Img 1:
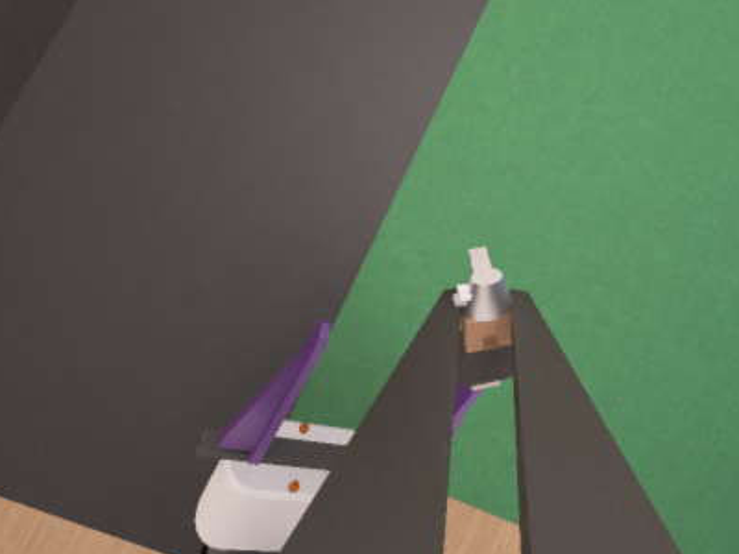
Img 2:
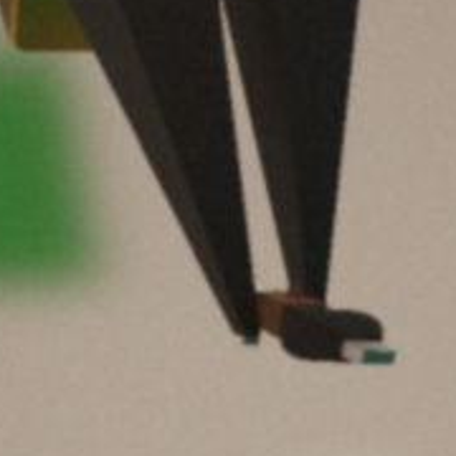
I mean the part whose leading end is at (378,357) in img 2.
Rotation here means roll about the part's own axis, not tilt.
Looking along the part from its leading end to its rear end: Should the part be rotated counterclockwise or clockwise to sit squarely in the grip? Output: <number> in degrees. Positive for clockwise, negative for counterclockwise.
-13
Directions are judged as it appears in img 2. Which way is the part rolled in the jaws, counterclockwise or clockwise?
Clockwise
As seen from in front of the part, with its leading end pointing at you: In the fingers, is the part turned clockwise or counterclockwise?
Clockwise
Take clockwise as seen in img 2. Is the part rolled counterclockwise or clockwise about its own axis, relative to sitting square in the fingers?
Clockwise
